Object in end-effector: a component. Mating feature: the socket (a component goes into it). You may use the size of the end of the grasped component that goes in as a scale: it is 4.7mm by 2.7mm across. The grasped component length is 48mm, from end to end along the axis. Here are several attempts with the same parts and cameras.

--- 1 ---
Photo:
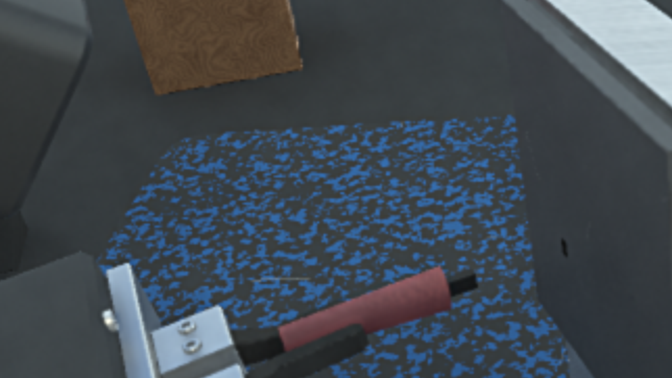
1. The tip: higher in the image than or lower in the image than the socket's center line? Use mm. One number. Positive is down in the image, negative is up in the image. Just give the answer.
0.0
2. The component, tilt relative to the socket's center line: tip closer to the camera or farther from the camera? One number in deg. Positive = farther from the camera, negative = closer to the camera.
0
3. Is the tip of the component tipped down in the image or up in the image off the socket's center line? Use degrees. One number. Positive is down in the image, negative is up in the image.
0

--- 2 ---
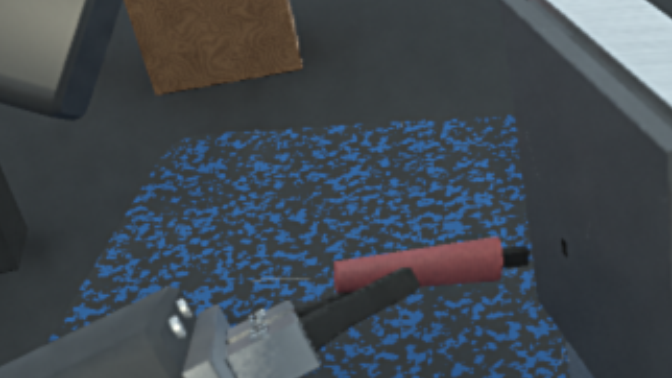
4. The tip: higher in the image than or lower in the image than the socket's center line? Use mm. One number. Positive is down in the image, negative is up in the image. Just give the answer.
-1.2
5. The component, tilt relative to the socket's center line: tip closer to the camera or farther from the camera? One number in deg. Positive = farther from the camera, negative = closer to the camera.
2
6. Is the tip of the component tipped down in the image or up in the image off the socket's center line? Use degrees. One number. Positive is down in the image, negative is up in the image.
12

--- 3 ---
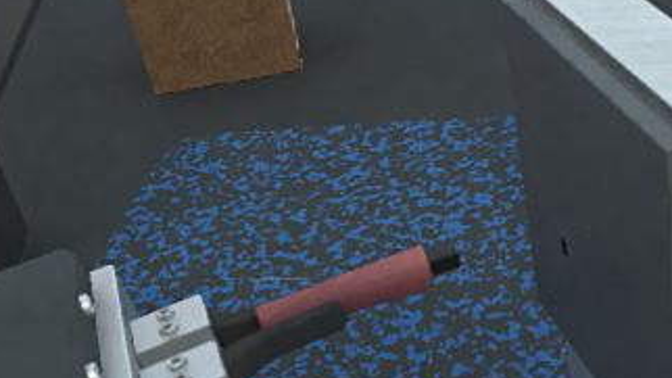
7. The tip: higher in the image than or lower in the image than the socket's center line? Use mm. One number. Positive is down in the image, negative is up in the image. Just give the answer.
-6.4
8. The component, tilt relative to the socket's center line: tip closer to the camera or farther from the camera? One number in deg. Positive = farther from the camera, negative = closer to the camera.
-3
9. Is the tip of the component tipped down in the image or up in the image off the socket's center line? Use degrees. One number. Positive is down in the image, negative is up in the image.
0

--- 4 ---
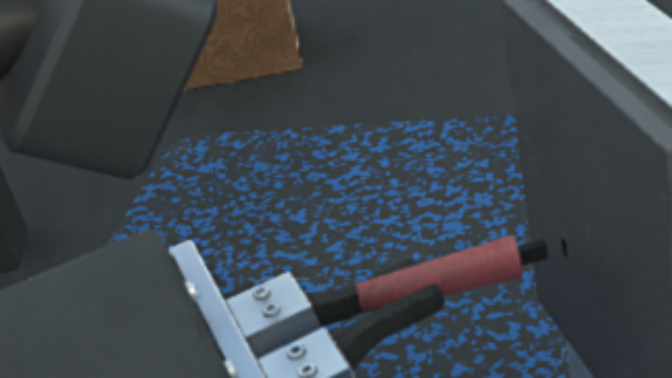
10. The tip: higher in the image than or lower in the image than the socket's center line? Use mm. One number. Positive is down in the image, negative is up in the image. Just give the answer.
-1.3
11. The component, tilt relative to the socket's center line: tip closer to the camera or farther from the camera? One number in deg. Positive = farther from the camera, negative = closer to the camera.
-5
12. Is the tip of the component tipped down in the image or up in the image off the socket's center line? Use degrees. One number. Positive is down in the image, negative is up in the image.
3

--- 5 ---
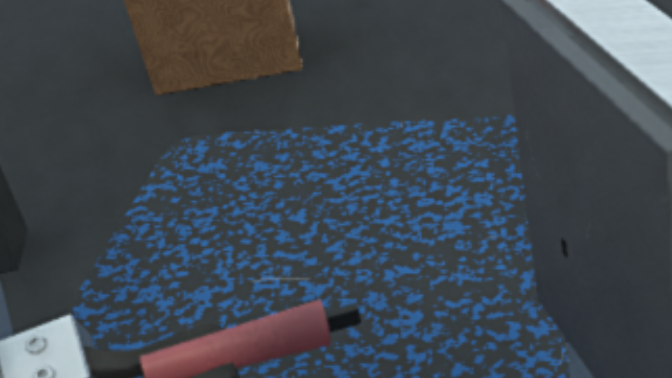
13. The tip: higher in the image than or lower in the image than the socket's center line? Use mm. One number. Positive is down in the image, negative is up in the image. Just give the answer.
-0.9
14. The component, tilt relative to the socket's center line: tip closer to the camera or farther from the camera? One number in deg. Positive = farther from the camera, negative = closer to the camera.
1
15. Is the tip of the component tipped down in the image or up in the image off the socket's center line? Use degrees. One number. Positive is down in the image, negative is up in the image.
3

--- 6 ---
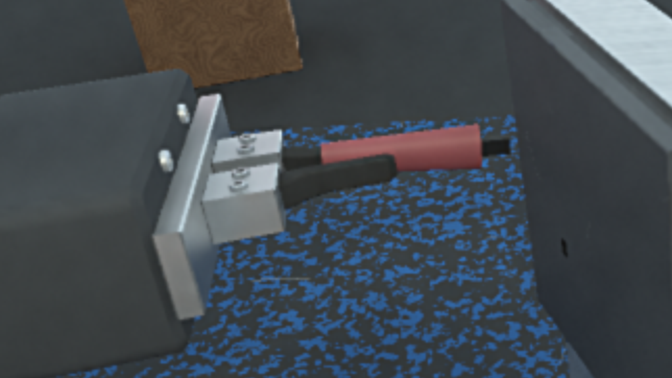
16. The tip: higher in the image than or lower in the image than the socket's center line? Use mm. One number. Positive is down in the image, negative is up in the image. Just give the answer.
-30.7
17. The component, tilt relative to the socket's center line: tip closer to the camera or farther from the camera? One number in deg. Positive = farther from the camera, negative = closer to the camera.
-8
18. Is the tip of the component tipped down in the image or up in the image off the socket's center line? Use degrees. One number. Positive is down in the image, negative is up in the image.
12

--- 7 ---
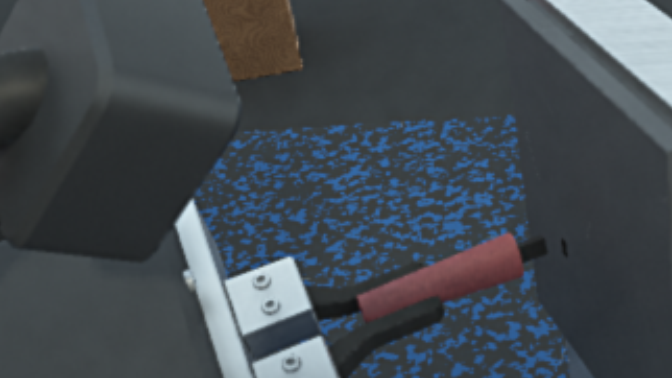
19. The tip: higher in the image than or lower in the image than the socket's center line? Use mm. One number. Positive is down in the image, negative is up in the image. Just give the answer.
-2.6
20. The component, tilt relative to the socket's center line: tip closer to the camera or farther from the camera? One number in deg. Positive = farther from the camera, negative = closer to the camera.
-1
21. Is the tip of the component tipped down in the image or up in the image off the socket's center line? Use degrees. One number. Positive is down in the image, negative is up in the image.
-2
